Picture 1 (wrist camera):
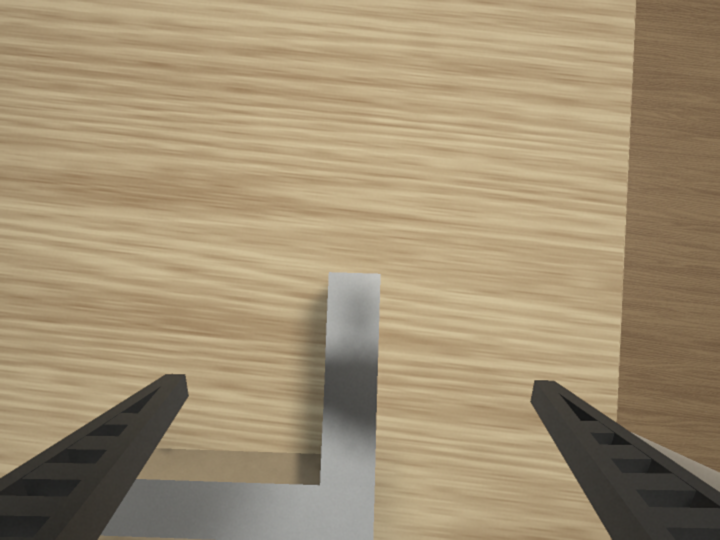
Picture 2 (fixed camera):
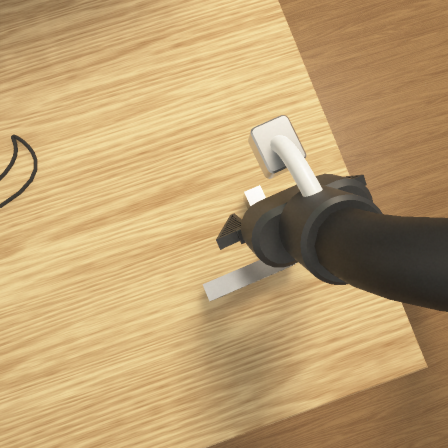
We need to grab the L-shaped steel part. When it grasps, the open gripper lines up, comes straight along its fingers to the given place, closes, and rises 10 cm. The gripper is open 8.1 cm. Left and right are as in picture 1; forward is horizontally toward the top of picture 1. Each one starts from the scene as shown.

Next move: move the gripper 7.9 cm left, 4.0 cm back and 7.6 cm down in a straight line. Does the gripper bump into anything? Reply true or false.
true

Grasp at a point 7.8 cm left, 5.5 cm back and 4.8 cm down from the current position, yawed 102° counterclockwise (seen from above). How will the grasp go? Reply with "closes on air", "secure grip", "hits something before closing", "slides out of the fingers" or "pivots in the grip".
closes on air

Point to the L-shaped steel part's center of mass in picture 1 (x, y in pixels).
(290, 438)
